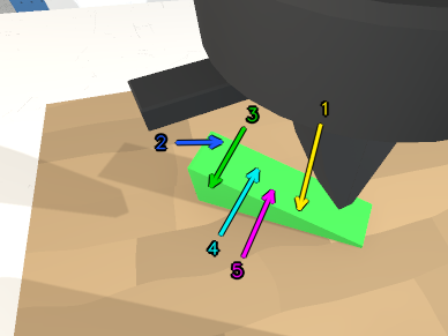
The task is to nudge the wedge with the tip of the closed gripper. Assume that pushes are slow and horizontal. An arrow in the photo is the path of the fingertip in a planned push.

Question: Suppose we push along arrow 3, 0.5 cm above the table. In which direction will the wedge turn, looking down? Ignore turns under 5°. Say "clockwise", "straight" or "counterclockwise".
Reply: counterclockwise
